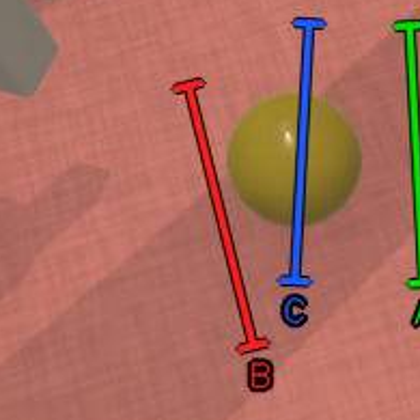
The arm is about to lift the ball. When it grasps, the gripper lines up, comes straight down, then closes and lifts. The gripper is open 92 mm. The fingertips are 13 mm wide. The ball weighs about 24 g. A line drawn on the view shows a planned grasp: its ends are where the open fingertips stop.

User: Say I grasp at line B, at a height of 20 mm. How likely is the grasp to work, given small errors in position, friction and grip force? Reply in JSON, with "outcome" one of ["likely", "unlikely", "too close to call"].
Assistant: {"outcome": "unlikely"}
